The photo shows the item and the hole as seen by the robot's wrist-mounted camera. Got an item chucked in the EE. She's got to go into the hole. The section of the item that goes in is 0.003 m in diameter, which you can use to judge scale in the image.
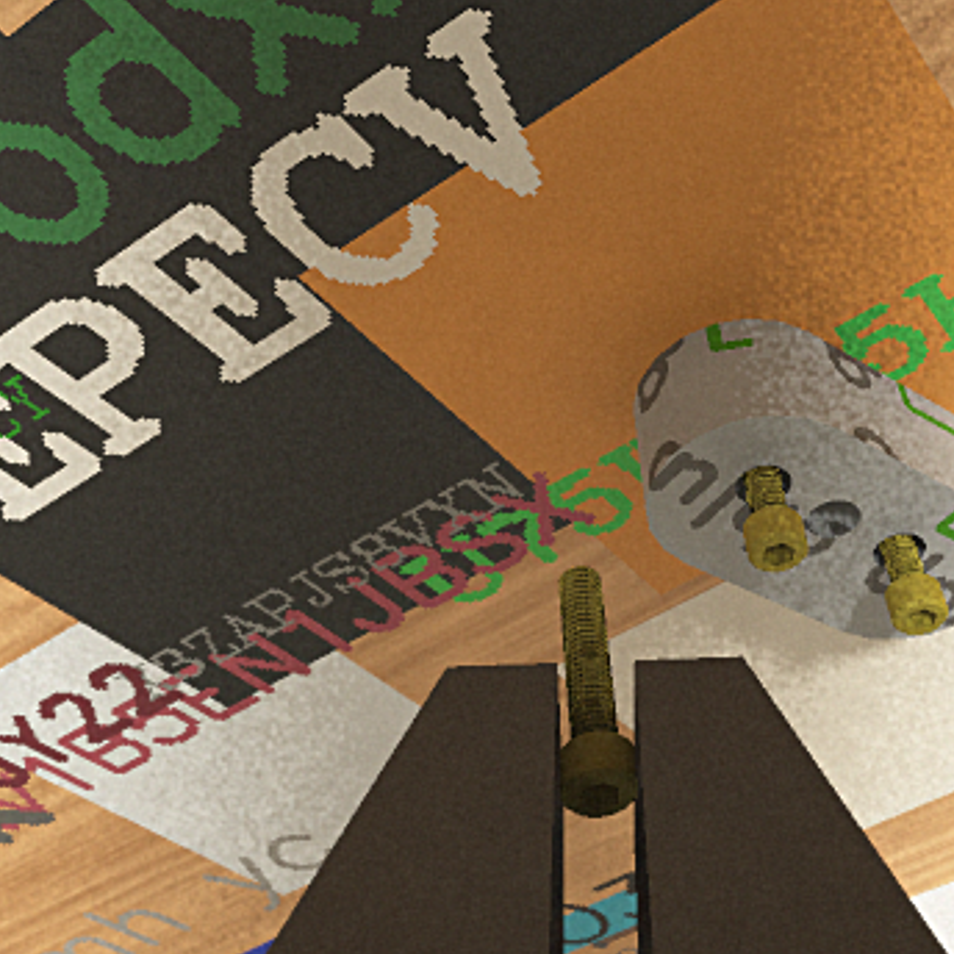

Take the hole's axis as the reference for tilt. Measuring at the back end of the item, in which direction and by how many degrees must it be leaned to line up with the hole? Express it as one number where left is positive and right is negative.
+2°
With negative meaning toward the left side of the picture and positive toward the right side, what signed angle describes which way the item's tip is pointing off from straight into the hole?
-2°
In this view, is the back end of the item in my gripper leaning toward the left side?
No
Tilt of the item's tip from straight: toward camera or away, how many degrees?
Away, 4°
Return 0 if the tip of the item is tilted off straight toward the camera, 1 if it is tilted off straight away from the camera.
1
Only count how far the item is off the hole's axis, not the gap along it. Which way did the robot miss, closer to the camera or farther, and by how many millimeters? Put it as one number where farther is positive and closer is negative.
-12 mm
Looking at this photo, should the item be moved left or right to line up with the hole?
It should be moved right.
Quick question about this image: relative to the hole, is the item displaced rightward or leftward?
It's displaced leftward.
